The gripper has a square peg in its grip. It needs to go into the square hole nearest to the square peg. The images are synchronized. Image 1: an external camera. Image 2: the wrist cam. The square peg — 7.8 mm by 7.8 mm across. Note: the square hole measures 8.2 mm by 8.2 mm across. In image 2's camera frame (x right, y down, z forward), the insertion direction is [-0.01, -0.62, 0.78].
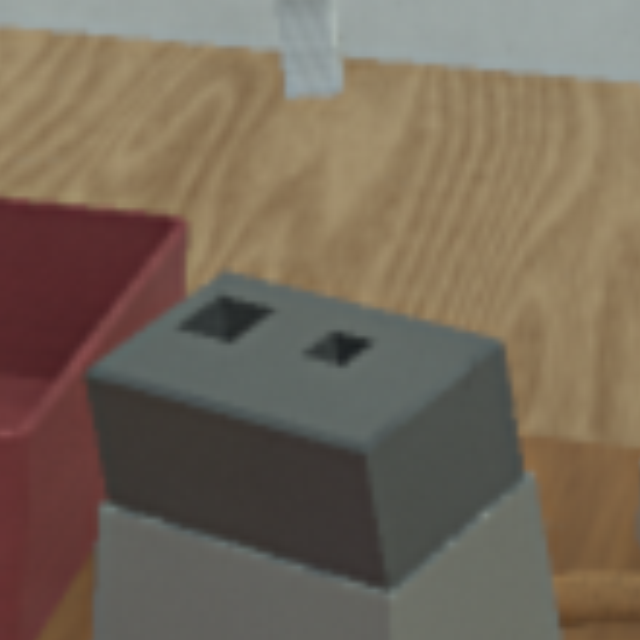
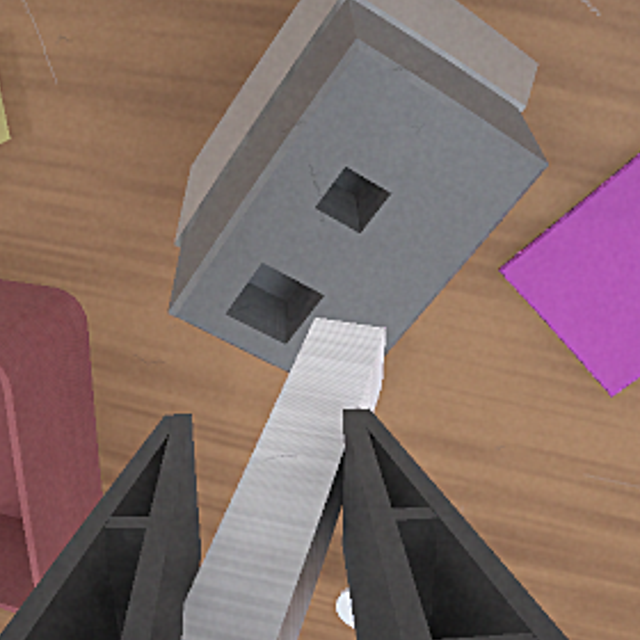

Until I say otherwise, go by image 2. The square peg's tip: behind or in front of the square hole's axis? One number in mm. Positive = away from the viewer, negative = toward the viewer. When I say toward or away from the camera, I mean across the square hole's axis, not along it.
-3.1

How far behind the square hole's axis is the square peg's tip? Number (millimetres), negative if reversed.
-3.1

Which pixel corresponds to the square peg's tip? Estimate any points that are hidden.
(349, 352)

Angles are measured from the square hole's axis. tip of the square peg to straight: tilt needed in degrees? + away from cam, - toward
-2.7°

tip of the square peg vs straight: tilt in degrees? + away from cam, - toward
+2.7°

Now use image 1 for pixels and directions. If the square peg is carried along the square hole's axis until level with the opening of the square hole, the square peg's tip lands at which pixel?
(358, 338)

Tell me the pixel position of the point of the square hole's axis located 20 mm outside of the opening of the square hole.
(317, 228)

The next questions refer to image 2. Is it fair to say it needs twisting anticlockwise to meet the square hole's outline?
No

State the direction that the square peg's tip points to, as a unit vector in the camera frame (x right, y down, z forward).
[0.26, -0.59, 0.77]

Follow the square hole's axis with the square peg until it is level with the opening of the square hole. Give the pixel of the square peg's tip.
(335, 183)

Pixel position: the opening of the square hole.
(353, 200)

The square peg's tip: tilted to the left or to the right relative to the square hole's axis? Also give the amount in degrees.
Right, 15.3 deg

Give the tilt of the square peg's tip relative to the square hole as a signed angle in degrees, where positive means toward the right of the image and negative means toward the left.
+15.3°

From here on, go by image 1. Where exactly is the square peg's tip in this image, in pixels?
(315, 91)

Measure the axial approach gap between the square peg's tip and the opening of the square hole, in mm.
40.9 mm

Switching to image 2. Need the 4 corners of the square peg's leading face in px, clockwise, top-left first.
(315, 317), (385, 328), (381, 385), (314, 374)

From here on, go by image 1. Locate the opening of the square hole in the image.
(338, 348)

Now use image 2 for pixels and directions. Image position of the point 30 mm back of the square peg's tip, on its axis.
(271, 551)
